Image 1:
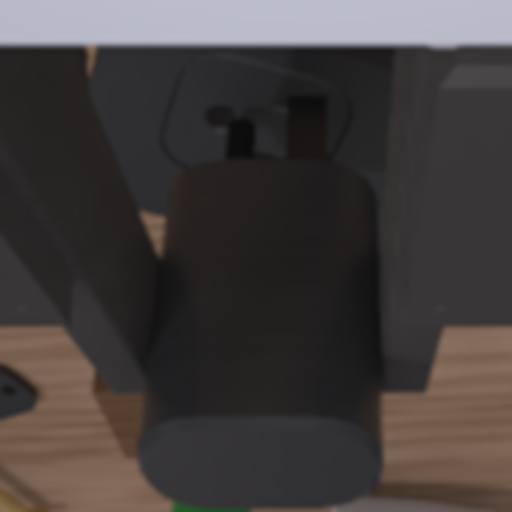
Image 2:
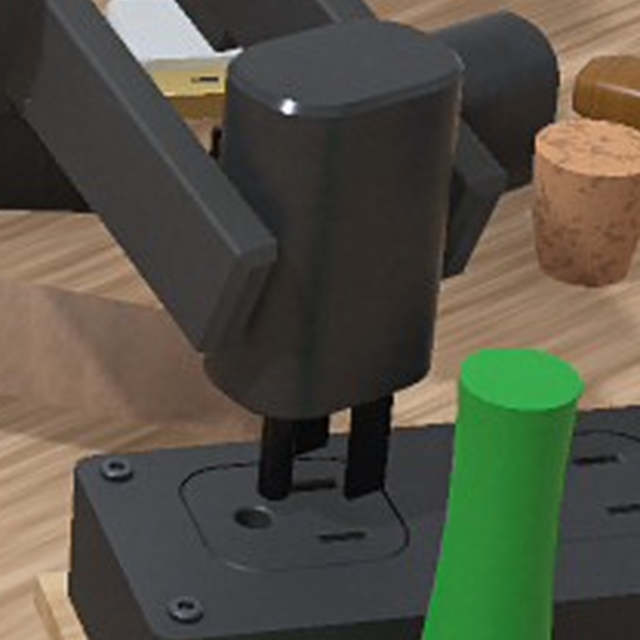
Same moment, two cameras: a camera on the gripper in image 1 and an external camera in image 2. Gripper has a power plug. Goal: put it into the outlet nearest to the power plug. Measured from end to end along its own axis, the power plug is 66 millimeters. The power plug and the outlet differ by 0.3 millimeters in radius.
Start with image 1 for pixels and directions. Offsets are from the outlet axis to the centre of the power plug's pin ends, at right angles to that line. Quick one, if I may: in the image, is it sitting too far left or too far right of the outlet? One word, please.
right
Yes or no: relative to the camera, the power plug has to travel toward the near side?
No
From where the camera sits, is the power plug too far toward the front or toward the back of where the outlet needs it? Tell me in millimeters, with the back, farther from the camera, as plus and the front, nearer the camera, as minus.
-2.8 mm
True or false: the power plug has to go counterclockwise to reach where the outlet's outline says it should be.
False.
